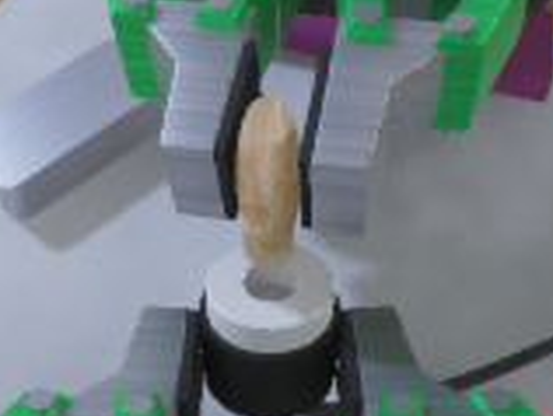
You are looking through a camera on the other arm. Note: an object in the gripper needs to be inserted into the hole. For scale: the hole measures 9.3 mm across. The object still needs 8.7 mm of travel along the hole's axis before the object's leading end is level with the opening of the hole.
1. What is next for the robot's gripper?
Shift the object 2 mm to the far side. Then guide it straight in.
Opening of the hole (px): (270, 281)
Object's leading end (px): (268, 251)
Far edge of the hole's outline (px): (270, 263)
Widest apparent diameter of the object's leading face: 48 px
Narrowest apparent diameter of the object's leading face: 31 px
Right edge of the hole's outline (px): (297, 281)
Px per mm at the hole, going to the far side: 4.0
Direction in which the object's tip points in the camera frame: [0.00, 0.88, 0.47]
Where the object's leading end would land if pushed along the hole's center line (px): (268, 289)
